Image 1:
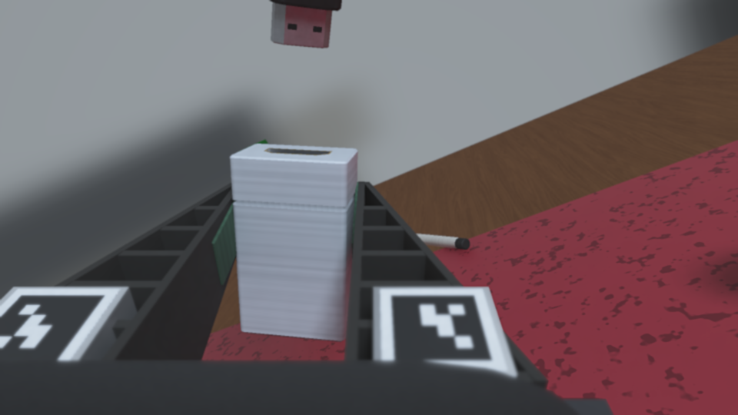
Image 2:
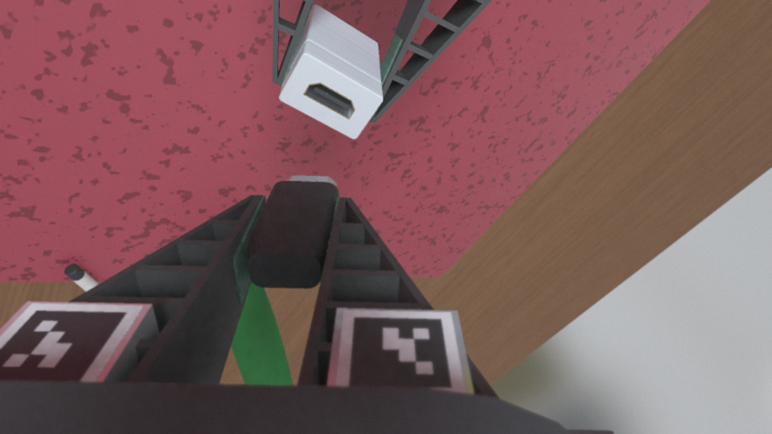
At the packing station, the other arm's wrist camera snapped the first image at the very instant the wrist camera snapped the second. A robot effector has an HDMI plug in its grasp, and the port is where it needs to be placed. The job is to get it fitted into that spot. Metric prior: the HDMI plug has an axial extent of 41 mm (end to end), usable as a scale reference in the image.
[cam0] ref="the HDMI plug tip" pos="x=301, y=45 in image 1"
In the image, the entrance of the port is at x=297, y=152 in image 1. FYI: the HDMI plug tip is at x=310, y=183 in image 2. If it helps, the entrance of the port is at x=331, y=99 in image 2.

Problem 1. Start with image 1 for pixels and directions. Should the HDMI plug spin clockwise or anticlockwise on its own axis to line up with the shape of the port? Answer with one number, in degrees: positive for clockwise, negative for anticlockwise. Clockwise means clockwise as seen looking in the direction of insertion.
31
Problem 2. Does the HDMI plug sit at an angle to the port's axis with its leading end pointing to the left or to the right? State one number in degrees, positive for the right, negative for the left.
-5
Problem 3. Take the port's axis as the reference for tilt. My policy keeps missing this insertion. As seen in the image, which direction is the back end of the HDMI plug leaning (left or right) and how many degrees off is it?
Right, 5 degrees
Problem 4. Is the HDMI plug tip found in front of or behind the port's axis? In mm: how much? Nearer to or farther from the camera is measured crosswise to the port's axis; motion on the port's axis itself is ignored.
Behind, 13.9 mm
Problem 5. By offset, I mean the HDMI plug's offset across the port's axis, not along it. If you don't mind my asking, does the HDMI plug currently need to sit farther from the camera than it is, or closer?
closer
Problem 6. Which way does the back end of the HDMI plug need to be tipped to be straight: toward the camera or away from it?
The back end needs to be tipped away from the camera.
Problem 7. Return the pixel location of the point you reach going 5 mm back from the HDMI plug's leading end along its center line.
x=302, y=23
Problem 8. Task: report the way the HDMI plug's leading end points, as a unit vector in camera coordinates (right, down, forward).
[-0.14, 0.89, 0.43]
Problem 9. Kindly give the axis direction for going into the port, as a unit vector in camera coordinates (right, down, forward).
[-0.03, 0.95, 0.30]
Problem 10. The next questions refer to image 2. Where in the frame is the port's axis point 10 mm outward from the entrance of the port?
x=329, y=115
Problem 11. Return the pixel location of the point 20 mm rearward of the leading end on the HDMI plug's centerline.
x=299, y=219
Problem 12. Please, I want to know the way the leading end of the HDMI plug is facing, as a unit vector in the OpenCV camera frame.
[-0.01, -0.49, 0.87]
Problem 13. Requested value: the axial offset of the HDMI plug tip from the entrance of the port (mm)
23.8 mm
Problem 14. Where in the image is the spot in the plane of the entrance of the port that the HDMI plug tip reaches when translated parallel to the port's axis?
x=316, y=138
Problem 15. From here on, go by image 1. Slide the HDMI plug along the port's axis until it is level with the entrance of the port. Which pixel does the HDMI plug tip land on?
x=302, y=141
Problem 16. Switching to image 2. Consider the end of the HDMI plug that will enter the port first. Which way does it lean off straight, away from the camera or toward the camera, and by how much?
Away from the camera, 10°
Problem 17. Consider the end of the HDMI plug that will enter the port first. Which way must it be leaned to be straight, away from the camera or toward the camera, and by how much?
Toward the camera, 10°
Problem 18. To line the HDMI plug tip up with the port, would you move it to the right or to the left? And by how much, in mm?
Right, 3.3 mm
